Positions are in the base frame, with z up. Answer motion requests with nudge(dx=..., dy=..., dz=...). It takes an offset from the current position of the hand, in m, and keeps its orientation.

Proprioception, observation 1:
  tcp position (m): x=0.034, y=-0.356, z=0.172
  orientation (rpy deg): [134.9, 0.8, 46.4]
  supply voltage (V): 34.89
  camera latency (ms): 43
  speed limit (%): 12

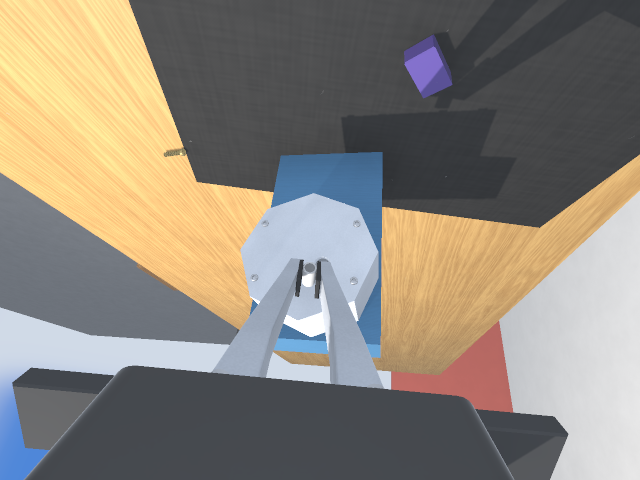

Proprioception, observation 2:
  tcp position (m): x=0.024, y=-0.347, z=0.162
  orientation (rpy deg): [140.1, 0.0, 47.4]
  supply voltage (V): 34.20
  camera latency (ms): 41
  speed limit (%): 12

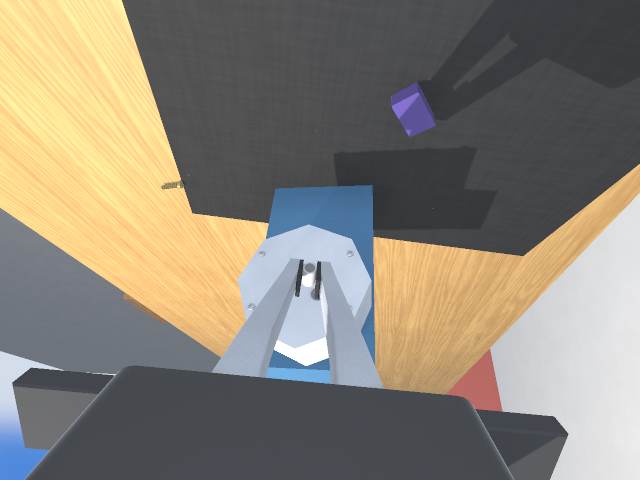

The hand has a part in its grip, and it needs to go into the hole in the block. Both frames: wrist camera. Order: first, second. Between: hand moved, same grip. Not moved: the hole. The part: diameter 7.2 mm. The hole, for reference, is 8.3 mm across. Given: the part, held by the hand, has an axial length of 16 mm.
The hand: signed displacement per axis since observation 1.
x=-0.010, y=0.009, z=-0.010

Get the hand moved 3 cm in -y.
nudge(dx=0.000, dy=-0.030, dz=0.000)

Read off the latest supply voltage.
34.20 V
